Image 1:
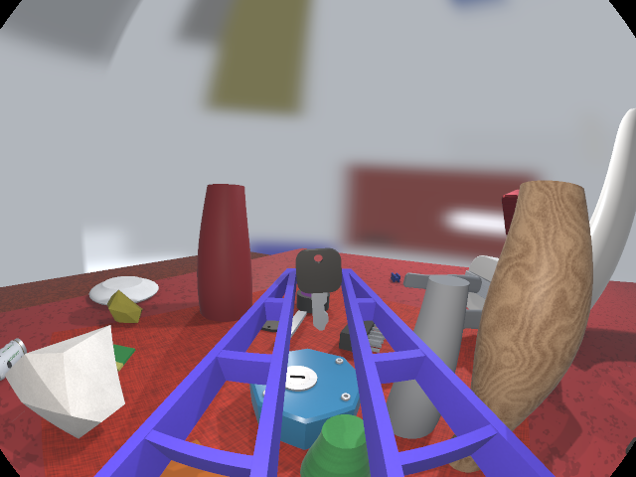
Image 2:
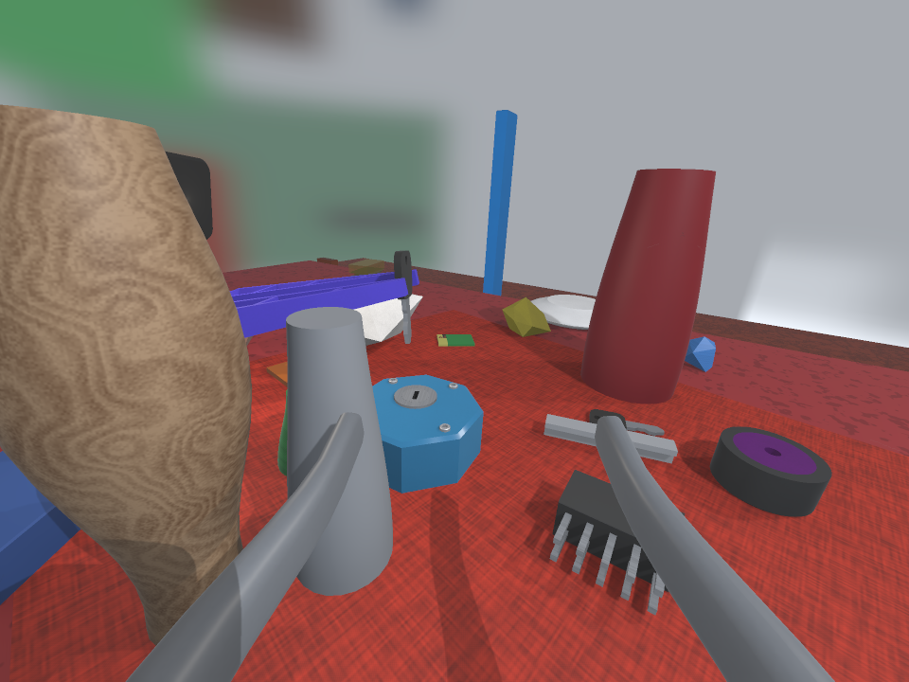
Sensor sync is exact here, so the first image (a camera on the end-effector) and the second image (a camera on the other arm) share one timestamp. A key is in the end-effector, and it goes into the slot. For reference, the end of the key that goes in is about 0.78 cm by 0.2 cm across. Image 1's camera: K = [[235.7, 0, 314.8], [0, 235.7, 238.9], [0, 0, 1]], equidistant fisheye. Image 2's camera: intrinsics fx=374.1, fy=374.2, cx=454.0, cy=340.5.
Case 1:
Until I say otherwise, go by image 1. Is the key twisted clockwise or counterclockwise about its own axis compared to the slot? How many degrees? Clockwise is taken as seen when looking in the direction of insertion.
0°

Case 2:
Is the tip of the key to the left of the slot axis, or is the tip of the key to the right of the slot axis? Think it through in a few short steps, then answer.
Leading end at (321, 329), slot at (297, 376)
Gap along the axis ≈ 33.0 mm
Pushed straight in, it lands at (317, 379)
Its miss has a component of 20.4 px right
Scale that way ≈ 1.82 px/mm
Offset = 20.4 / 1.82 = 11.2 mm
Final answer: right

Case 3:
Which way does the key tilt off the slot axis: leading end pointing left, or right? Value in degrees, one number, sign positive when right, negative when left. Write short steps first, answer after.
Leading end at (321, 329)
30 mm back along its center line: (318, 272)
If it were straight, that would be at (325, 270)
The difference has a component of 6.8 px left
At about 2.22 px/mm, that's 6.8 / 2.22 = 3.1 mm
Its rear end leans asin(3.1 / 30) = 6° that way, so its leading end points right
Final answer: 6

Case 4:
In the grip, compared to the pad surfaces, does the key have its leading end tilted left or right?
right

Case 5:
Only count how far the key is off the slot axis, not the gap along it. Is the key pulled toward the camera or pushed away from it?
pulled
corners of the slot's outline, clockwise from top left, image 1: (290, 375), (304, 375), (304, 378), (290, 377)
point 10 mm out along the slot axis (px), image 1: (297, 363)
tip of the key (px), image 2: (407, 343)
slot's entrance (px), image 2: (415, 395)
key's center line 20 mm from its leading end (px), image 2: (405, 298)
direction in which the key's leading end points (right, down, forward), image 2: [0.03, 0.96, 0.26]
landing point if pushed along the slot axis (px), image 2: (408, 406)

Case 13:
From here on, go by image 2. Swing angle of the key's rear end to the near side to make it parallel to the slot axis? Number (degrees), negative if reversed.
7

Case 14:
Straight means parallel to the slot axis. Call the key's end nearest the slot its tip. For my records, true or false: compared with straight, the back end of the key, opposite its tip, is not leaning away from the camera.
False

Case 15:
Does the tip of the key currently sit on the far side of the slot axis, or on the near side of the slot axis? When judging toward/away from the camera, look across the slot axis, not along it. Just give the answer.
near side

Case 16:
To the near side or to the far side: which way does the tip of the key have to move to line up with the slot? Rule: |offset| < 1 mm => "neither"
far side
